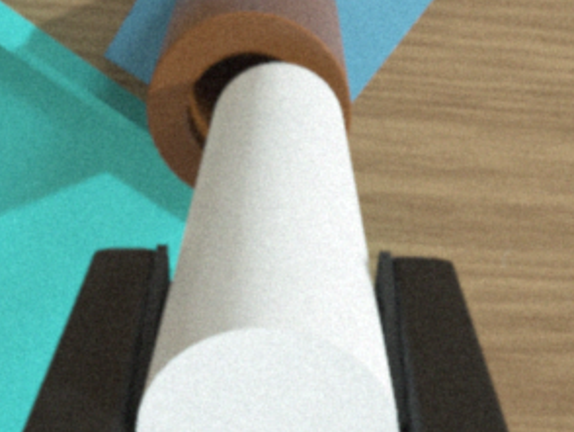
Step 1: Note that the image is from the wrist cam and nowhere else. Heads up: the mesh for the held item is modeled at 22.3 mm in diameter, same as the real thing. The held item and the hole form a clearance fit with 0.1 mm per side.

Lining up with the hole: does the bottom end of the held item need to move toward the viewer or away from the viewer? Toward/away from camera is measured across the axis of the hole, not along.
away
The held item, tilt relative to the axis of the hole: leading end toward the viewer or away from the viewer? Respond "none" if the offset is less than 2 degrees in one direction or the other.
away
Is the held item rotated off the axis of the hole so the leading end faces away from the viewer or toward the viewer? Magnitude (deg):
7 degrees away
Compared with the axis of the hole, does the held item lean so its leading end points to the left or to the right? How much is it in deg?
1 degree right
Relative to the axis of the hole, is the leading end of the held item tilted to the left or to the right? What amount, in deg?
1 degree right
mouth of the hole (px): (248, 116)
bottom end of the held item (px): (277, 129)
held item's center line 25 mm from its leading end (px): (275, 179)
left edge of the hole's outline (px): (186, 113)
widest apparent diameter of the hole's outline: 125 px
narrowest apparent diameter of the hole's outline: 117 px
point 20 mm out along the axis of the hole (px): (244, 165)
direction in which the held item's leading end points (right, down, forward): [0.03, -0.48, 0.88]
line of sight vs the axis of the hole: 23 degrees
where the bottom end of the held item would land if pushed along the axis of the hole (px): (277, 109)
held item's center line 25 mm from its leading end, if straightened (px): (276, 198)
